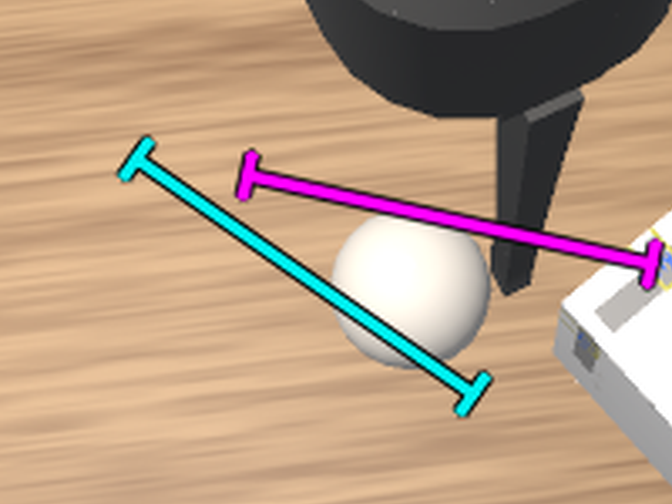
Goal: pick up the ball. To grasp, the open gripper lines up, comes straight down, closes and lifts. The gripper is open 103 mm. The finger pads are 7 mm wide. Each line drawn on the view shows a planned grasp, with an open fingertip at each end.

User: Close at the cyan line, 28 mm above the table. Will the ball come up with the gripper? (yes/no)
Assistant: no
